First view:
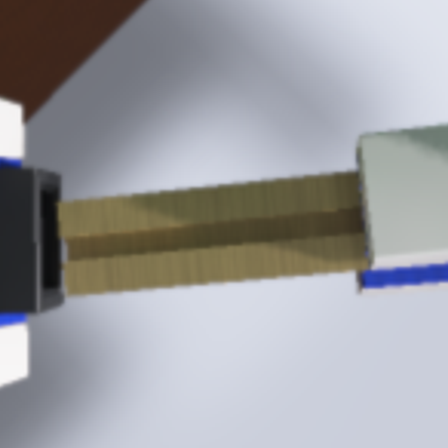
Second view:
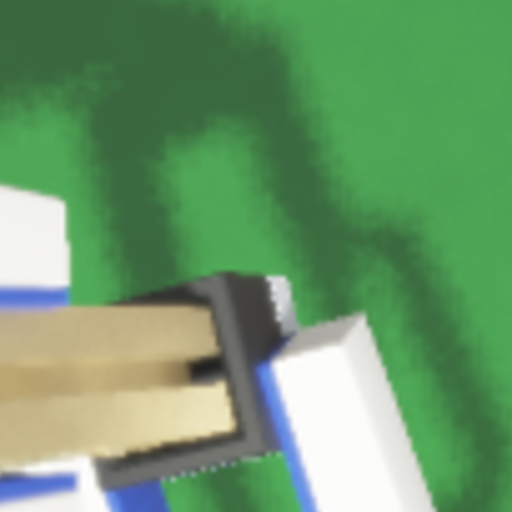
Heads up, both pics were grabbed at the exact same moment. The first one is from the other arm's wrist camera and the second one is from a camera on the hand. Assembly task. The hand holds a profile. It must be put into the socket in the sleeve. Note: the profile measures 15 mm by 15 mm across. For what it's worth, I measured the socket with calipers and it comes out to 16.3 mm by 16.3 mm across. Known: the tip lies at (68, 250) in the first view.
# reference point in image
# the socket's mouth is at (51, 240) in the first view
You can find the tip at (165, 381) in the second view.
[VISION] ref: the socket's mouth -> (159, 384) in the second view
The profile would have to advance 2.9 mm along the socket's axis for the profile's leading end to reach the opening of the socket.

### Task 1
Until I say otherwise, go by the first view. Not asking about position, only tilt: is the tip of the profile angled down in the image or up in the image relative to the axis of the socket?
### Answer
down
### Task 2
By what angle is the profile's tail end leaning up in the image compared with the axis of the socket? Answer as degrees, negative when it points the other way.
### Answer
4
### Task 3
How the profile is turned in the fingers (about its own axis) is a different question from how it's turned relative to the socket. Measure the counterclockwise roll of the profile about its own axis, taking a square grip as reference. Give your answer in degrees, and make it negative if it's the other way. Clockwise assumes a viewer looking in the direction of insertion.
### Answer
8
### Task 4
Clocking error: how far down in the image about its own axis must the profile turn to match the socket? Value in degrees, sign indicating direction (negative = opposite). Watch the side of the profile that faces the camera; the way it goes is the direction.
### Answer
2
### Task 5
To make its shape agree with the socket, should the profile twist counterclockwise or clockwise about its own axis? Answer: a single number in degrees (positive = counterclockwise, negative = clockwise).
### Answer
2
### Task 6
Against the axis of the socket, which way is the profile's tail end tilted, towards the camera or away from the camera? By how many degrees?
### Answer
1 degree away
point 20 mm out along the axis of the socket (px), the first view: (175, 237)
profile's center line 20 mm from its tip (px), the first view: (193, 238)
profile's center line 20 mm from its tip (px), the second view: (97, 386)
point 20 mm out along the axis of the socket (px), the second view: (104, 388)
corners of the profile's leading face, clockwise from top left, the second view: (97, 334), (208, 307), (234, 429), (122, 453)
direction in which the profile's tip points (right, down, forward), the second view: [0.45, -0.04, 0.89]
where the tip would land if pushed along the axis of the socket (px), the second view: (172, 381)
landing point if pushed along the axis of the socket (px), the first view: (51, 250)
